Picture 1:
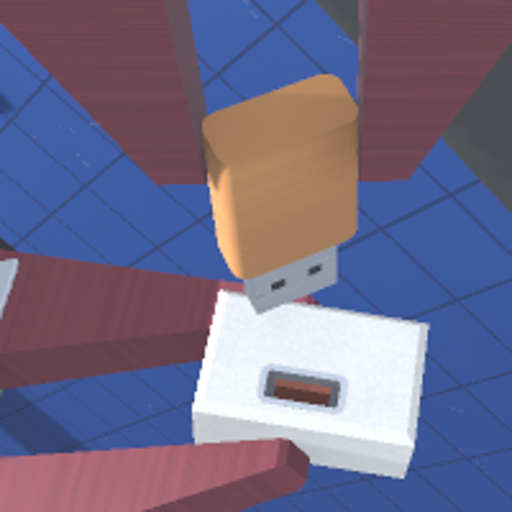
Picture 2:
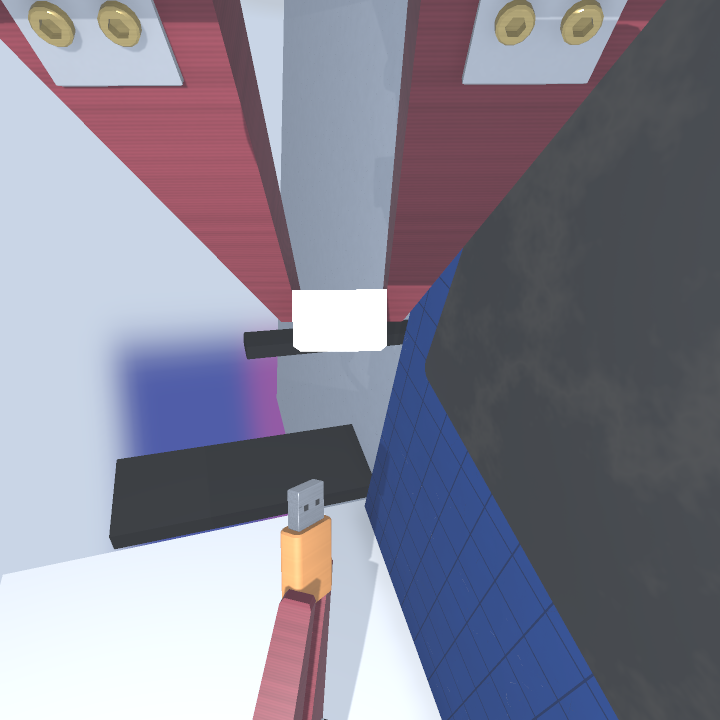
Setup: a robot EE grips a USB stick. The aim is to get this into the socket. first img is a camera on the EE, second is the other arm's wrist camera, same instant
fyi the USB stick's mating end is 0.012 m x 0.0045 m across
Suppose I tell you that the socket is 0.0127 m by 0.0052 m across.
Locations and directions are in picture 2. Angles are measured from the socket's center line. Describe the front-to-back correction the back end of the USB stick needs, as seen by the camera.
Leaning away from the camera
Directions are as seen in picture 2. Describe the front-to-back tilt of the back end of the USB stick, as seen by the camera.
Leaning toward the camera
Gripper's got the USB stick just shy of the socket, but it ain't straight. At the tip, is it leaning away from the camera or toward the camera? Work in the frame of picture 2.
Away
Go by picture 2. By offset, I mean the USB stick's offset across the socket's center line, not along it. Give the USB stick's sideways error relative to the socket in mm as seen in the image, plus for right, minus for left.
-6 mm
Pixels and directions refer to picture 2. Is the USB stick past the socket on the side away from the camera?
No
